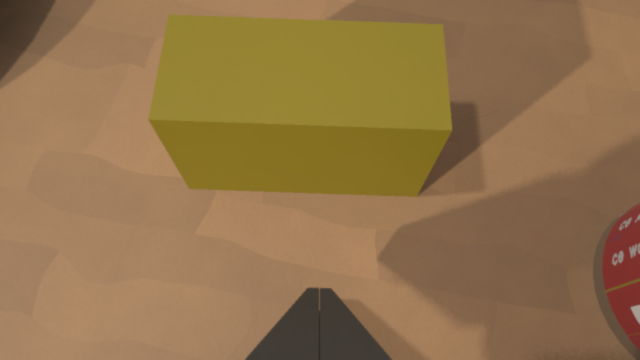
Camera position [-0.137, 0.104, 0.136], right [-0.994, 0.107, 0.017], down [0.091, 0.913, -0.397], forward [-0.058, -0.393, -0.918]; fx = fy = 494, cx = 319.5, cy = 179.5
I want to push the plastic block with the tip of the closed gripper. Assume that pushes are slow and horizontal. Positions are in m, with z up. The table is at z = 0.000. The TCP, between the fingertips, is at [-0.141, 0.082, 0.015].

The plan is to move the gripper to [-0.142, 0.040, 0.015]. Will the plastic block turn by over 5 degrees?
No
